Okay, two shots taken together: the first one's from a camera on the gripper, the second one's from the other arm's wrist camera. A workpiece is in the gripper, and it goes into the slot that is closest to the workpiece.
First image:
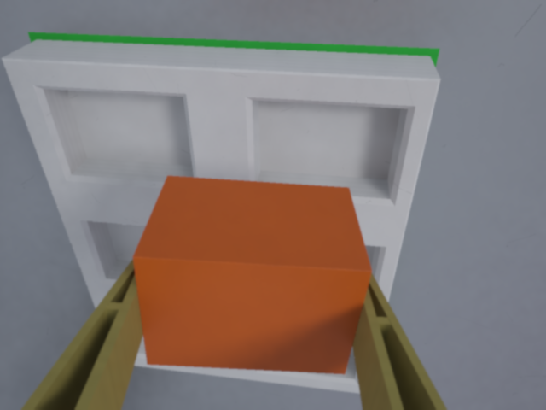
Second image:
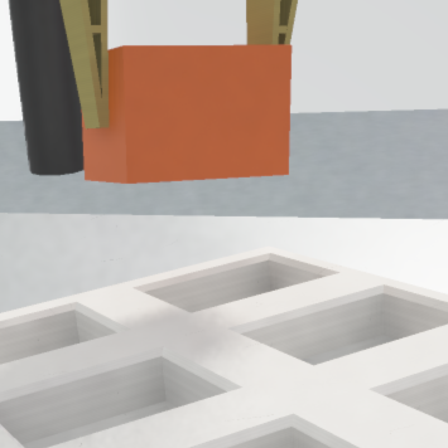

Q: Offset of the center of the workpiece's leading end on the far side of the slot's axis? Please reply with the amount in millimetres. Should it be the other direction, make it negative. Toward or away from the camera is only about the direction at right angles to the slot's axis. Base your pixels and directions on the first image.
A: 9.2

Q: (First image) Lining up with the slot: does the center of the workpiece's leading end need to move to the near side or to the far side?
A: Near side

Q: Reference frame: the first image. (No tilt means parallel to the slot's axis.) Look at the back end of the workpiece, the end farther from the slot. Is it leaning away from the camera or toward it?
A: Toward it

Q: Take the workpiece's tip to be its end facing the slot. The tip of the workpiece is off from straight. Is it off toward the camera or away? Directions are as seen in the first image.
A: away

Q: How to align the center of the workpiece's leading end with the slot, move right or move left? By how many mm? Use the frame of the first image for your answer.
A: 18.8 mm right

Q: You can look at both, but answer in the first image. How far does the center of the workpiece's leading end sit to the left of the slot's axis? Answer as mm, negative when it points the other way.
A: 18.8
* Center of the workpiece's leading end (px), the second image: (183, 177)
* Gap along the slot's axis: 39.2 mm
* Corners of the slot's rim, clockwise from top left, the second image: (139, 287), (268, 254), (332, 272), (193, 310)

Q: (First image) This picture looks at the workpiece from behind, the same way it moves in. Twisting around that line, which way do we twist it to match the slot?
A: Counterclockwise.
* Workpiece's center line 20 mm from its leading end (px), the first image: (253, 275)
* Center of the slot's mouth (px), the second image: (233, 280)
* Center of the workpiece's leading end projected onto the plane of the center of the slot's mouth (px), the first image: (272, 167)
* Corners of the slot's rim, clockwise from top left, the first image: (251, 102), (408, 111), (390, 202), (254, 191)
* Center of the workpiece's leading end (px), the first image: (255, 232)

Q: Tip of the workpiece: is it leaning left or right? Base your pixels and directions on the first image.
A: Left.

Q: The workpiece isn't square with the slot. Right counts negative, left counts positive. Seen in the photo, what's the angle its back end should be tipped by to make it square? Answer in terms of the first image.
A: 7°
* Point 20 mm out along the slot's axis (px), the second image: (229, 222)
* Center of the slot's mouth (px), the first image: (324, 154)
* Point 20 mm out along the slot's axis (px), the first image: (322, 184)
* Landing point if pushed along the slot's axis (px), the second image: (194, 297)

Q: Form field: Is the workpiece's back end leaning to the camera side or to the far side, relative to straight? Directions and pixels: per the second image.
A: The back end leans 7° to the far side.

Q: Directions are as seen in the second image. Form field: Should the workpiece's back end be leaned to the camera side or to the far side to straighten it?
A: The back end should be leaned 7° to the camera side.
